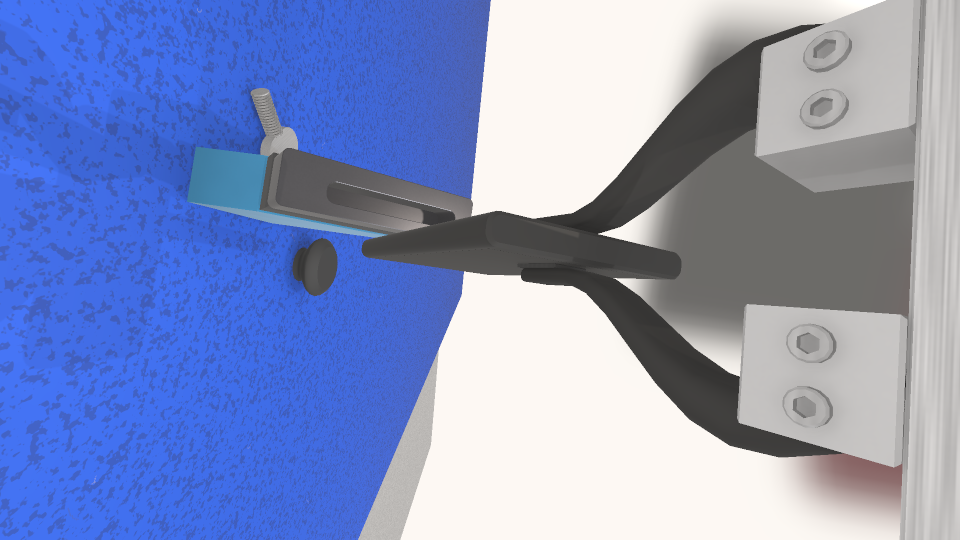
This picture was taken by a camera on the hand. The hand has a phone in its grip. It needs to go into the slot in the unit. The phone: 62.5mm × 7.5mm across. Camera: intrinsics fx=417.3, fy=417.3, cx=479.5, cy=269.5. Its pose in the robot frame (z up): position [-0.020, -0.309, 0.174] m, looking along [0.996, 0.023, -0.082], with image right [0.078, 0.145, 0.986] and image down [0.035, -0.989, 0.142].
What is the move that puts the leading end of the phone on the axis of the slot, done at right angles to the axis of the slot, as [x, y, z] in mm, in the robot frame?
[-6.9, 21.5, -8.1]
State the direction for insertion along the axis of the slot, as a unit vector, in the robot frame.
[0.76, 0.00, -0.65]
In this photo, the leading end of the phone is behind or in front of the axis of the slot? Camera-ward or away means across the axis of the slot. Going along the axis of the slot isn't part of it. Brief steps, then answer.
Tip at [432, 258], slot at [397, 207]
Gap along the axis ≈ 21.4 mm
Pushed straight in, it lands at [410, 256]
Its miss has a component of 12.0 px away from the viewer
Scale that way ≈ 1.95 px/mm
Offset = 12.0 / 1.95 = 6.2 mm
Final answer: behind
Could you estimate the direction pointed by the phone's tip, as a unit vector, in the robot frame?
[0.82, -0.05, -0.57]
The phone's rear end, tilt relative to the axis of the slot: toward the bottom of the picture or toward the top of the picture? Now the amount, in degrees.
4° up
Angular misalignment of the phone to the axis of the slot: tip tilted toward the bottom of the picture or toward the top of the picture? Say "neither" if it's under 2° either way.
down
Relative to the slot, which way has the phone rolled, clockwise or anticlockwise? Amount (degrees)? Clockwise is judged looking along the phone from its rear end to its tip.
0°
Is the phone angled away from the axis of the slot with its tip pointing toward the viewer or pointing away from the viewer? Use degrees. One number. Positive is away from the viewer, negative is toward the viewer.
5
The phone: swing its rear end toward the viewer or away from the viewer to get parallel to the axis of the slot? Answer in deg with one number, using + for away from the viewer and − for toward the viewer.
5
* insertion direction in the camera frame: [-0.58, -0.07, 0.81]
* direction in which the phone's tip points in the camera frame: [-0.50, 0.00, 0.86]
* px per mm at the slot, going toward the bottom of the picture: 2.2
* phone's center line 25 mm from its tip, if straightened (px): [464, 261]
